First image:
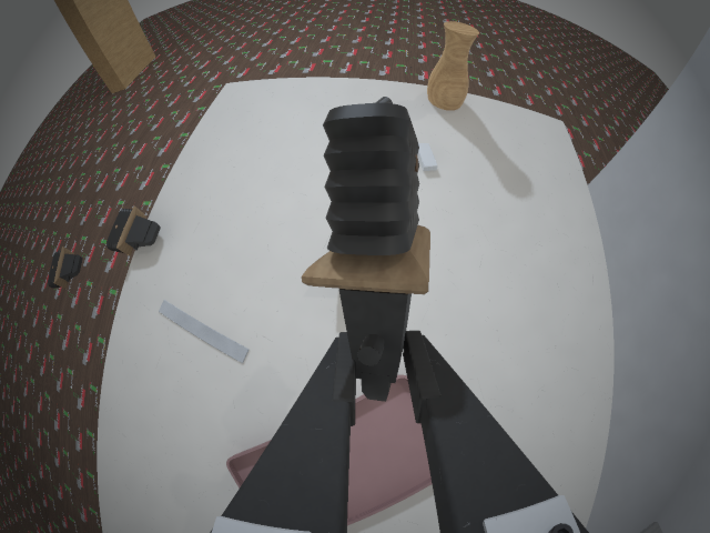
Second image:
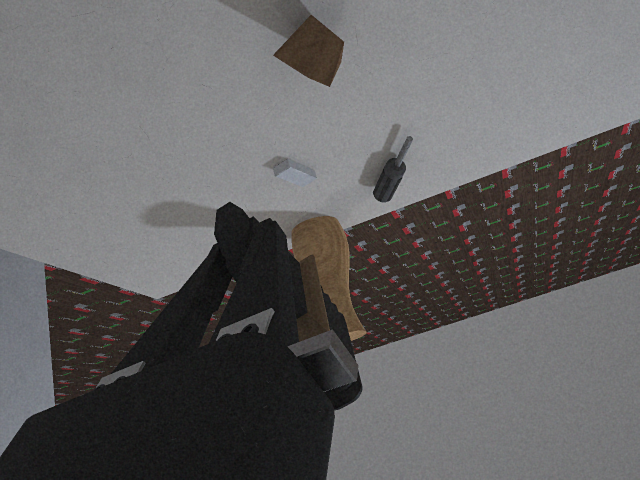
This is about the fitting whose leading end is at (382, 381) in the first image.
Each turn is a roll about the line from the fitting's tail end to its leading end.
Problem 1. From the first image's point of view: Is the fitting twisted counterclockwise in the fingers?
no
